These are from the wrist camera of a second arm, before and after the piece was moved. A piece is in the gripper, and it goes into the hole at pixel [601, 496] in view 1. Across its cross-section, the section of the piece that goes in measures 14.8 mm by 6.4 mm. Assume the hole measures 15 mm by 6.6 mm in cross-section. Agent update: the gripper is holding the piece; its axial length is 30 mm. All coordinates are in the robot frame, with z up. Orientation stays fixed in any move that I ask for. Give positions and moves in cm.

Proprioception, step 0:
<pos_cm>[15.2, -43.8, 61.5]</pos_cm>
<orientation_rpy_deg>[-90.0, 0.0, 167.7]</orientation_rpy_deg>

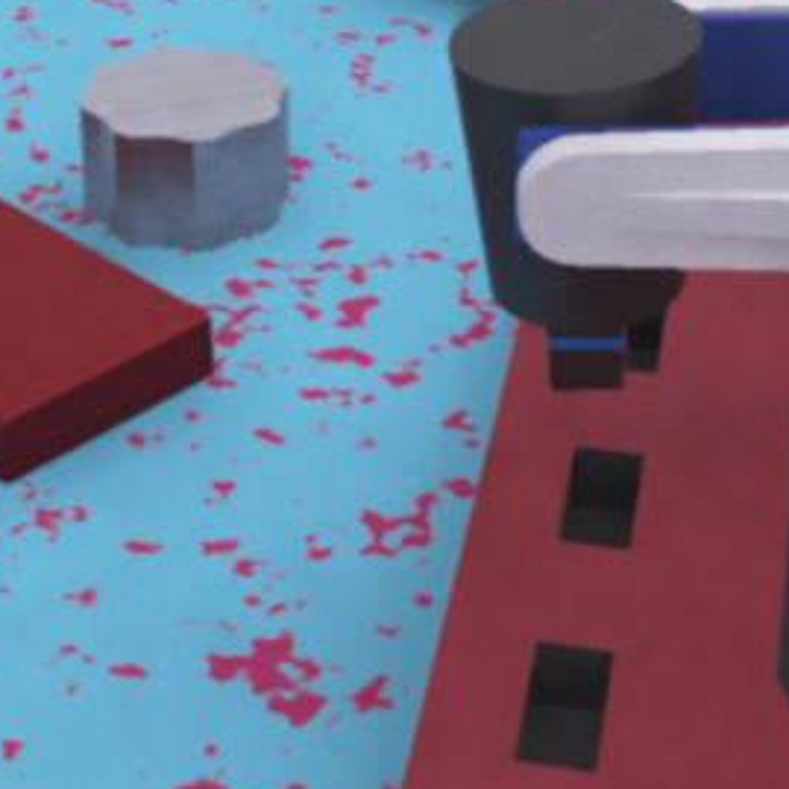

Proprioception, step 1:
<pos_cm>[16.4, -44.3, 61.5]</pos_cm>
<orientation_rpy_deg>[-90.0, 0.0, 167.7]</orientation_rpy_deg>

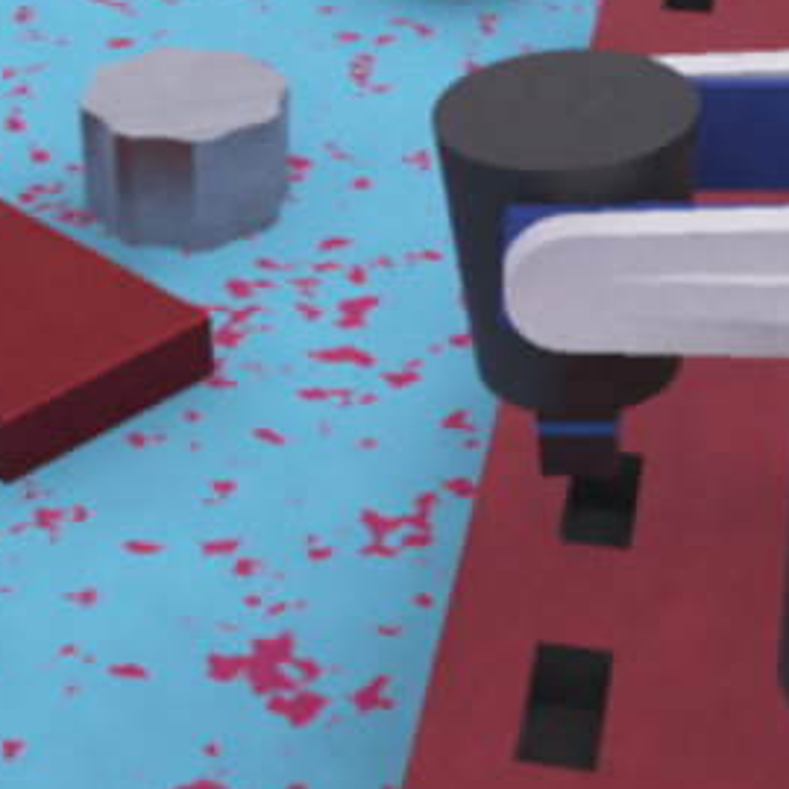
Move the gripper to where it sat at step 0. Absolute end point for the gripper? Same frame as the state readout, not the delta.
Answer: [15.2, -43.8, 61.5]
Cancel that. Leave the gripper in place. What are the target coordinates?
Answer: [16.4, -44.3, 61.5]
